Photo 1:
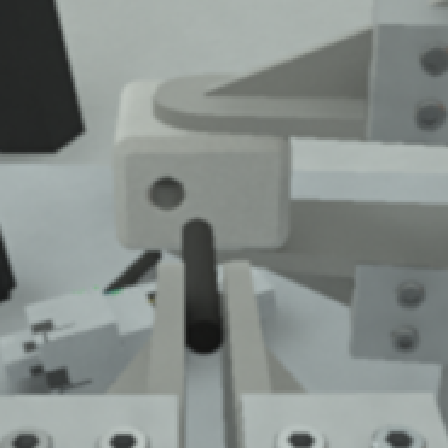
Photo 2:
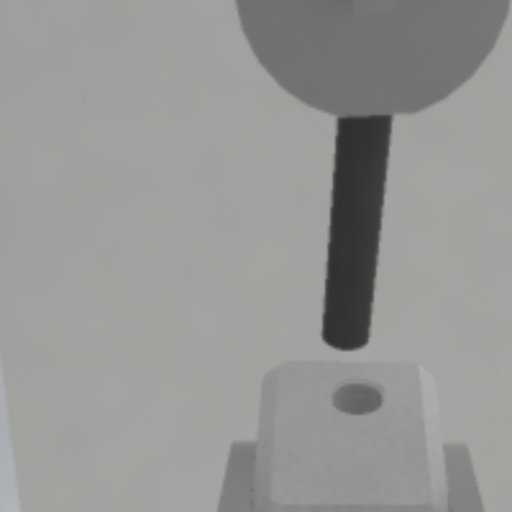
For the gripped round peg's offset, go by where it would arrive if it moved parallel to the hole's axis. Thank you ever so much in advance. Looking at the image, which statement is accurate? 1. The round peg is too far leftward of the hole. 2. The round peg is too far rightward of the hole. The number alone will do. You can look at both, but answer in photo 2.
1
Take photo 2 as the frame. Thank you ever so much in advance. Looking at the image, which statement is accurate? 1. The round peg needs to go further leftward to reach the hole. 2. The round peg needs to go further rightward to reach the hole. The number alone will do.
2
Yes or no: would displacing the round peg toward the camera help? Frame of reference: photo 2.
No
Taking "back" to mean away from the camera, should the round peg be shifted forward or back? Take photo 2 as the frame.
back
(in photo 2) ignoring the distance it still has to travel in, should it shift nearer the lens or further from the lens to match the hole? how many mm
further from the lens, 4.4 mm
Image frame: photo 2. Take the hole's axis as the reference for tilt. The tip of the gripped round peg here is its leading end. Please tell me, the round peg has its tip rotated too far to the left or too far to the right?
Too far to the left.
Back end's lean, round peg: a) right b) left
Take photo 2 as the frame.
a
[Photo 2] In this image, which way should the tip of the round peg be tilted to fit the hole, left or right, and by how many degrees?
Right, 3 degrees
